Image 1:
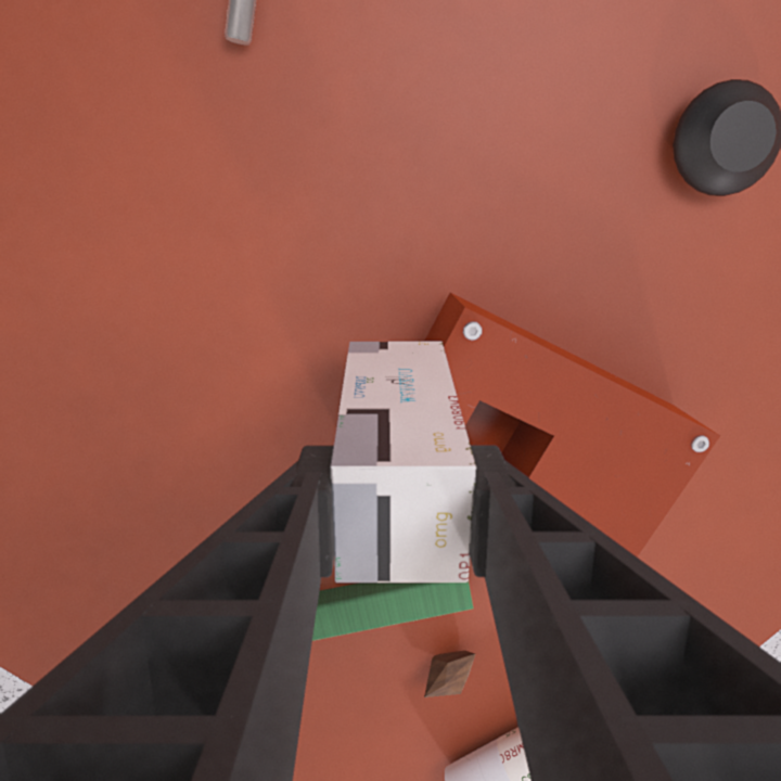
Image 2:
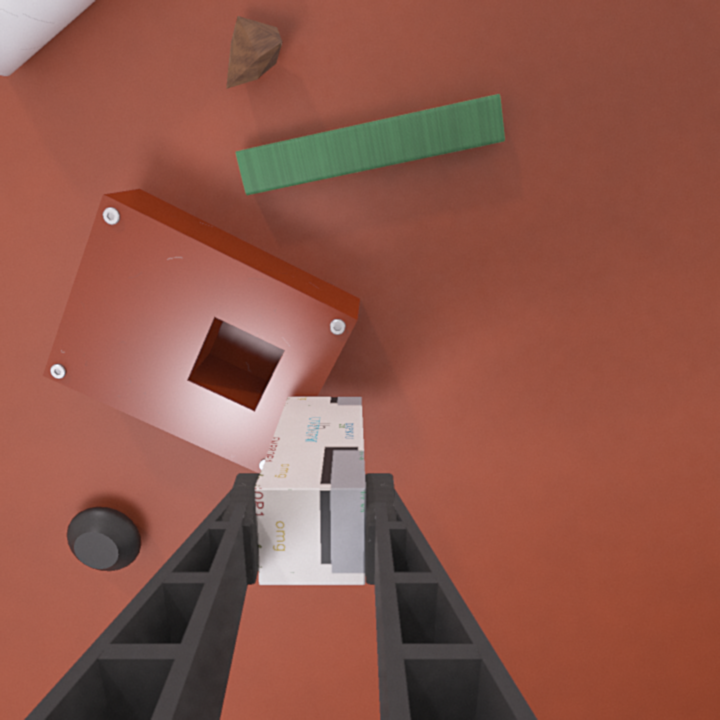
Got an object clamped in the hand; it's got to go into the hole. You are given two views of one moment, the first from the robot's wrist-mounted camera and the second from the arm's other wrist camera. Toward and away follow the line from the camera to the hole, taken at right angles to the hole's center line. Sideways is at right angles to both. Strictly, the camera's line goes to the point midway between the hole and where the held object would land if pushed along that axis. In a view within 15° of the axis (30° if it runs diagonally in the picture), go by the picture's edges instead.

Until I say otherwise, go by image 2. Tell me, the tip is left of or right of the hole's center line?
right
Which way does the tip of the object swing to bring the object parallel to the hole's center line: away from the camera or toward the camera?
toward
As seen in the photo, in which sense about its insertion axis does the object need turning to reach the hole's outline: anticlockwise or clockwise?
clockwise
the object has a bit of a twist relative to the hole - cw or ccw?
ccw
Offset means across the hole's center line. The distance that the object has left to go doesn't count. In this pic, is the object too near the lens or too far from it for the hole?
Too far
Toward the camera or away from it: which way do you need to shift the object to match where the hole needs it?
Toward
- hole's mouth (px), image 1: [496, 454]
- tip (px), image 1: [395, 383]
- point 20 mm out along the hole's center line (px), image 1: [510, 480]
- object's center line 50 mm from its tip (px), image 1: [399, 461]
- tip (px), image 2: [324, 431]
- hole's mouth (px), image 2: [235, 365]
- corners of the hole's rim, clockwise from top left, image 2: [214, 316], [285, 350], [254, 412], [186, 380]
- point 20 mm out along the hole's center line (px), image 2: [221, 385]
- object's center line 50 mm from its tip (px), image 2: [317, 490]
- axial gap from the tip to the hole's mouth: 2.2 mm
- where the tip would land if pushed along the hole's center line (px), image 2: [325, 428]
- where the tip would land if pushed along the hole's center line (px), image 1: [395, 381]
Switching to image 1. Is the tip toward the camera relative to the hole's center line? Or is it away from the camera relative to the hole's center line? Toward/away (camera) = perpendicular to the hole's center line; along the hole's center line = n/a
toward
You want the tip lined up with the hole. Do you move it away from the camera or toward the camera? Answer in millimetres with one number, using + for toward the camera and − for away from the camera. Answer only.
-37.7
